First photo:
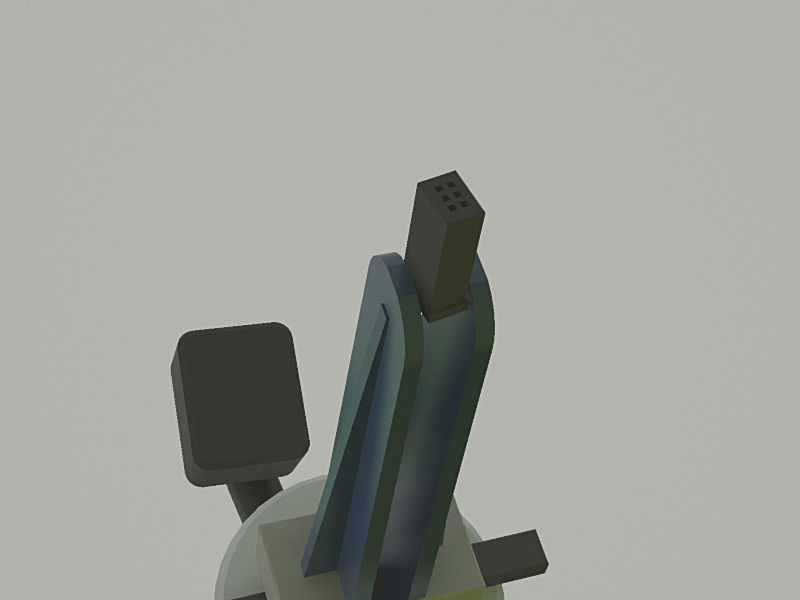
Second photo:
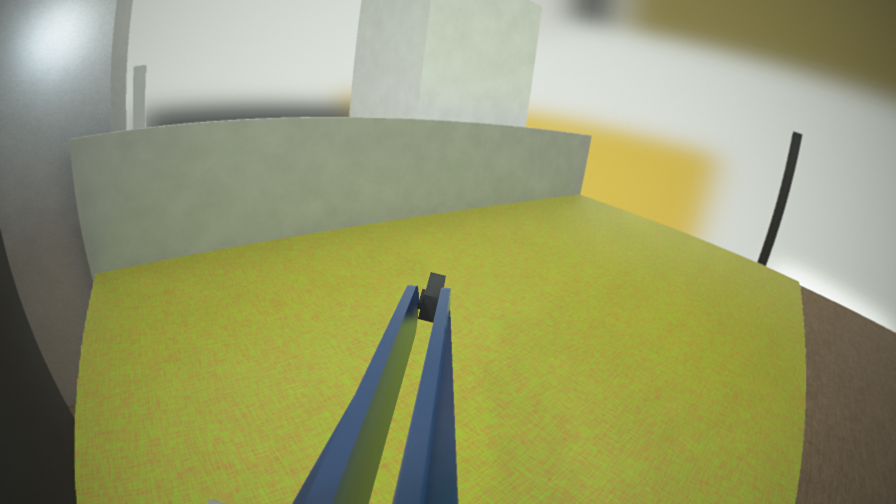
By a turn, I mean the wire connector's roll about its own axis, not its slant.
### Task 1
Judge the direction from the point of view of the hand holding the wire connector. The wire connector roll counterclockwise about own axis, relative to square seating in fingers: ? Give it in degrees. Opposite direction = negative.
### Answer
-11

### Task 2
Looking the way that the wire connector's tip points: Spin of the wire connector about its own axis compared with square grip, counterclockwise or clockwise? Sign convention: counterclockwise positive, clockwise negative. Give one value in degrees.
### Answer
-11

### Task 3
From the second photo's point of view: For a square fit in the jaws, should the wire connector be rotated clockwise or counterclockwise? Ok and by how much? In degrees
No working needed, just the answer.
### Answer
11° counterclockwise

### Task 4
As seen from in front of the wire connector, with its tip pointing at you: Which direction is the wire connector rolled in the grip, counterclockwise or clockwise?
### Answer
counterclockwise
